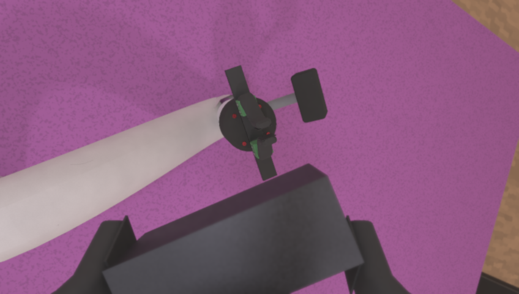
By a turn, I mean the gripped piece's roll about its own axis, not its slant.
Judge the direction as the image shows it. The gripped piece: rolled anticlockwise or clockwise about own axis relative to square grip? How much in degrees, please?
anticlockwise, 23.3°
